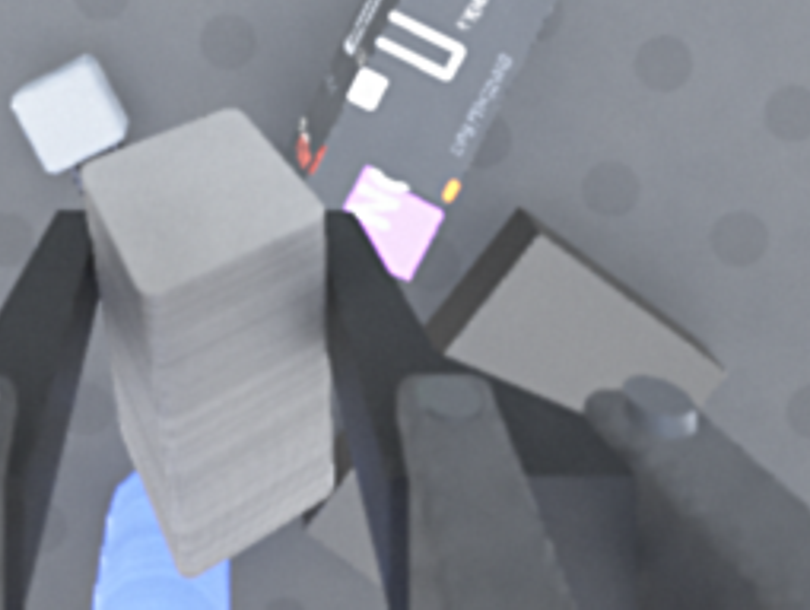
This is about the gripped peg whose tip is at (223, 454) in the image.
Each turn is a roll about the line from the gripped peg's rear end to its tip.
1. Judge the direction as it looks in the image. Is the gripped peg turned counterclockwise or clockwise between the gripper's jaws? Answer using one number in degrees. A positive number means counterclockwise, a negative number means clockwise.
+26
